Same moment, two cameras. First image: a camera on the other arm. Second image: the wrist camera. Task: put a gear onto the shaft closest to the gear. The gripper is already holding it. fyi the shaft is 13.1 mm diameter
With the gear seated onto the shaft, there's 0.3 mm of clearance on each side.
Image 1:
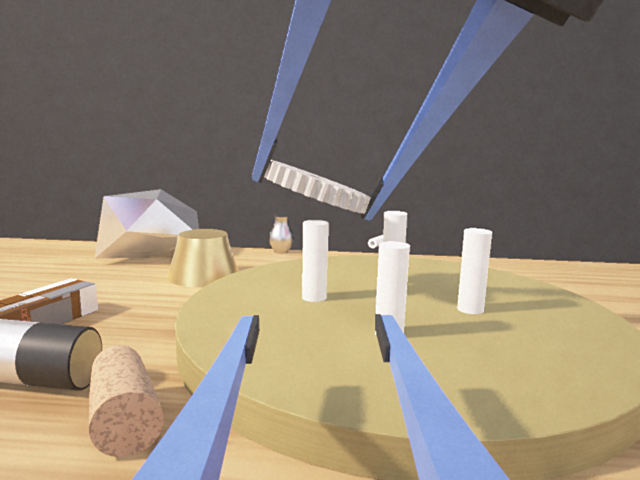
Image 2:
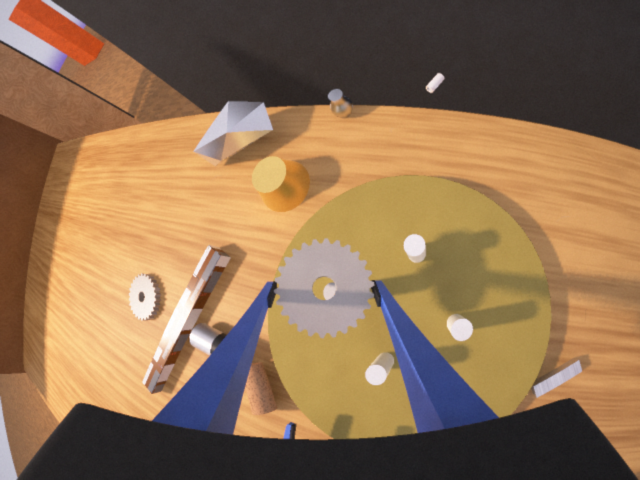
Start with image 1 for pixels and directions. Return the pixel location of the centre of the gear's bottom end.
(314, 194)
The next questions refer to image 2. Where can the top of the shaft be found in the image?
(333, 292)
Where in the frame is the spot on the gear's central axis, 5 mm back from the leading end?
(324, 288)
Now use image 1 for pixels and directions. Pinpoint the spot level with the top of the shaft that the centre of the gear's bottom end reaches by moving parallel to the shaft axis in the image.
(313, 221)
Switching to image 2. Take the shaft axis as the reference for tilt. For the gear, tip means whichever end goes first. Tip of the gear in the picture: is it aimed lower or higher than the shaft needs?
lower
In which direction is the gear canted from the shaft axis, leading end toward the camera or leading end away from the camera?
Away
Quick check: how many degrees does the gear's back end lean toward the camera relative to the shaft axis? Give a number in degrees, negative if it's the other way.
19.0
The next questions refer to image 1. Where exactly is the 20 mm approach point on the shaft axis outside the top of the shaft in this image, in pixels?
(317, 184)
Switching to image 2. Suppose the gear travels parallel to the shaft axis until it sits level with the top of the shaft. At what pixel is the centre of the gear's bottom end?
(331, 289)
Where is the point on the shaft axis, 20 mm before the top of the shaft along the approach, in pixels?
(322, 292)
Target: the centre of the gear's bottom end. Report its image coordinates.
(324, 288)
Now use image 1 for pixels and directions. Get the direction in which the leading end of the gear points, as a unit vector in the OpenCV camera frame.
[-0.34, 0.93, 0.16]
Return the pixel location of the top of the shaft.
(316, 222)
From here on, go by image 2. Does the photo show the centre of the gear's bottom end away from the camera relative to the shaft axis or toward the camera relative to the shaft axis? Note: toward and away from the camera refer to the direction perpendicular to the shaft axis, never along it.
Away
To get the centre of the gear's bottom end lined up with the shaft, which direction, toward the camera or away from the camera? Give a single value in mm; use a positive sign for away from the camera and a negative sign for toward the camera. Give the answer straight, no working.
-1
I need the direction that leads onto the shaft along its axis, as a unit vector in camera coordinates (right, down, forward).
[0.34, 0.17, 0.93]
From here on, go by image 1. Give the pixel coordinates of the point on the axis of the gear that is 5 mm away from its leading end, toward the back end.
(317, 185)
